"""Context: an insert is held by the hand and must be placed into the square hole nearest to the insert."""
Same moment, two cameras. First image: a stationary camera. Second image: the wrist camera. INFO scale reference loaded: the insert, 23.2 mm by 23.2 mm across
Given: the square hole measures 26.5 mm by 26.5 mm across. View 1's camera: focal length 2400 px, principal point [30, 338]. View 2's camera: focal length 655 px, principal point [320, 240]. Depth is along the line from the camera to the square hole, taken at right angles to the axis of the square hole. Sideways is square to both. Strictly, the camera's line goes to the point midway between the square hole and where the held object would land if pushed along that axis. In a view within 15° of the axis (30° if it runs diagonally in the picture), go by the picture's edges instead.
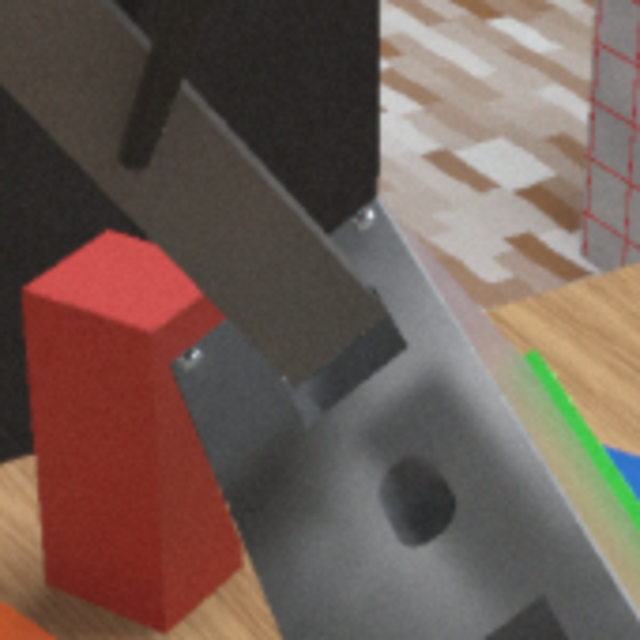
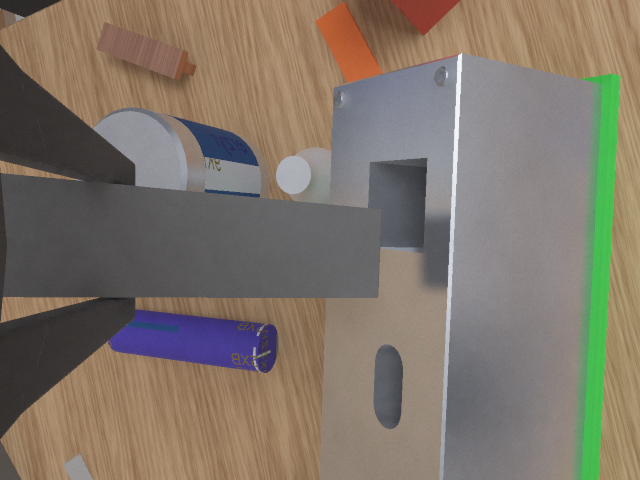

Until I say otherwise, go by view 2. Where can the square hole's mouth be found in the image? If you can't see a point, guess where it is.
[395, 205]
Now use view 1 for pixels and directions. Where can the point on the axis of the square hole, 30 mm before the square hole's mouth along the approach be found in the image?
[253, 264]
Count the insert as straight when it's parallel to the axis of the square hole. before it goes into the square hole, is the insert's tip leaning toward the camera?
yes
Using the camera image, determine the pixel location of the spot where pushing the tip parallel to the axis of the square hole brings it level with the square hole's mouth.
[373, 377]
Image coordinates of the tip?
[326, 327]
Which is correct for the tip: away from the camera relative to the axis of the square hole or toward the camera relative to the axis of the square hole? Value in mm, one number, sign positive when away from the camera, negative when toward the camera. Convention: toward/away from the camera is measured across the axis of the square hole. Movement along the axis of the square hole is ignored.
-14.3
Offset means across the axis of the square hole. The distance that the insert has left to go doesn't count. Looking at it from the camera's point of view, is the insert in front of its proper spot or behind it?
front
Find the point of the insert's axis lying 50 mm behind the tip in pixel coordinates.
[170, 160]
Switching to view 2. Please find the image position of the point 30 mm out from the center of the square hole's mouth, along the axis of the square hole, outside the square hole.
[308, 201]
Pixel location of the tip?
[356, 253]
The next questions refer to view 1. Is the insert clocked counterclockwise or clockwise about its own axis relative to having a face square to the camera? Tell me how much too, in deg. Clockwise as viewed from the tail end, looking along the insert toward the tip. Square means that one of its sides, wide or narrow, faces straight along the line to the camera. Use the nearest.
clockwise, 5°
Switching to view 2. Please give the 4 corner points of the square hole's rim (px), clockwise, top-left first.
[369, 162], [427, 157], [423, 253], [366, 247]
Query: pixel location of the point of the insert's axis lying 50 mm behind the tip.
[183, 244]
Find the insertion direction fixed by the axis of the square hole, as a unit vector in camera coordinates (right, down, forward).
[0.84, 0.01, 0.54]
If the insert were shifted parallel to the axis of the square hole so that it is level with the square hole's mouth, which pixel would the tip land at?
[401, 252]
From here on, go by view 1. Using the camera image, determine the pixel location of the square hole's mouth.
[339, 354]
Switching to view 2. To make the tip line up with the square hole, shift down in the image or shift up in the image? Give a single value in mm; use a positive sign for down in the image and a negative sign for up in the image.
-13.9
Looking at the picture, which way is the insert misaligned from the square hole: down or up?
Down
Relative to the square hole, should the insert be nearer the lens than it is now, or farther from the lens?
Farther
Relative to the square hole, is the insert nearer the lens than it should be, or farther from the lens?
Nearer
